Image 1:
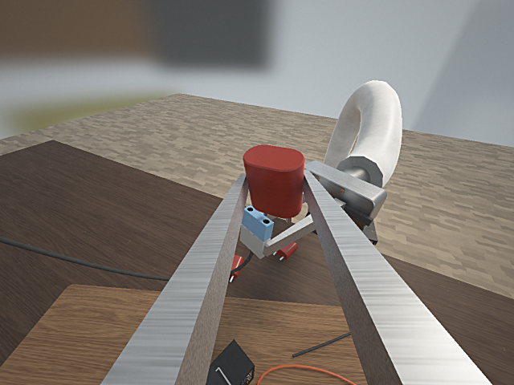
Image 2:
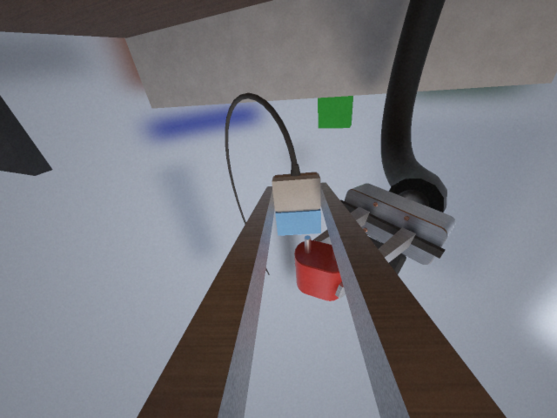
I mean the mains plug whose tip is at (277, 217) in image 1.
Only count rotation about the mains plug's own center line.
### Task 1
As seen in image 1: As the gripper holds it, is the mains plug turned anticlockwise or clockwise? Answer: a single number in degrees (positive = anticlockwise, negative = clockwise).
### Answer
-24.9
